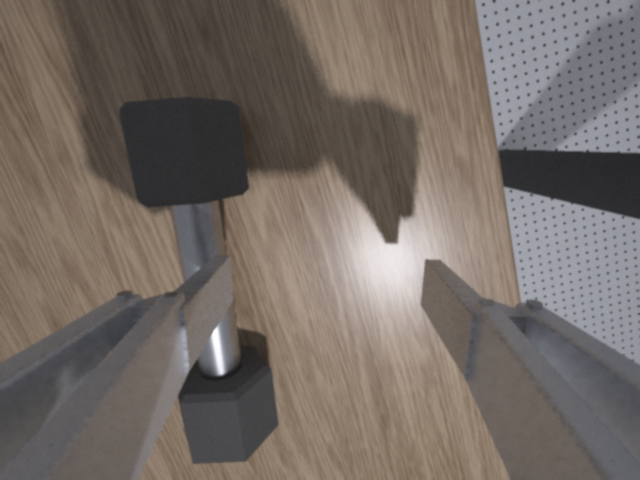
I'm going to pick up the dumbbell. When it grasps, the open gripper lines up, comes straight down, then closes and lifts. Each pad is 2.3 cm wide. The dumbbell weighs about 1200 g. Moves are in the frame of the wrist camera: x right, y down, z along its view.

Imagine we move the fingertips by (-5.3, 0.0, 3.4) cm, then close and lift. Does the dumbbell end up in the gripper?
Yes
